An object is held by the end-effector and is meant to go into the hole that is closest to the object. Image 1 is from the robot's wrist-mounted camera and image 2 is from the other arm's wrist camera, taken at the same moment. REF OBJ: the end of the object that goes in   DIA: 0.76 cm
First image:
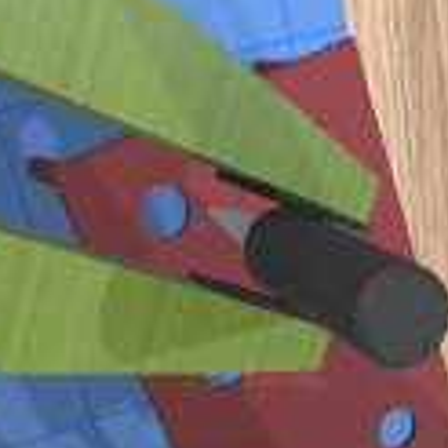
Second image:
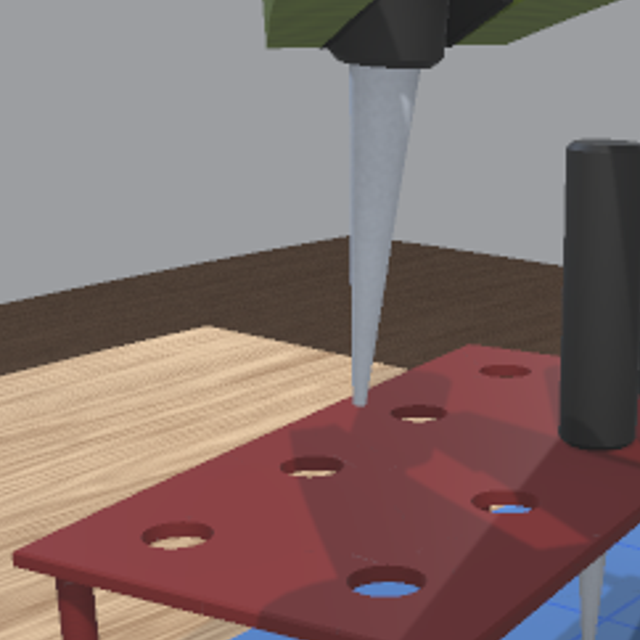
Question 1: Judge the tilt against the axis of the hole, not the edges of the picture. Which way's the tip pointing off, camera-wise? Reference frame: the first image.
Away from the camera.
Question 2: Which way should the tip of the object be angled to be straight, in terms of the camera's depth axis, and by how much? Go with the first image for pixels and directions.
Toward the camera, 5°
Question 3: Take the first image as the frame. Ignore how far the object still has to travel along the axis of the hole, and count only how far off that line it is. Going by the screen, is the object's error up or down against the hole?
The error is up on the screen.
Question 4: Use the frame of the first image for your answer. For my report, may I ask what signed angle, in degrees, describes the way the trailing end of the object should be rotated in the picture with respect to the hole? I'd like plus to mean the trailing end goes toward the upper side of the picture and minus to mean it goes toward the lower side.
+3°
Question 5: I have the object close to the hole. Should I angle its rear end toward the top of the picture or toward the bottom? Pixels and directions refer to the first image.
Top
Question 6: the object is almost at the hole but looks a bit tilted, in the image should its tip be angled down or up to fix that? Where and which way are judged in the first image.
its tip should be angled down.
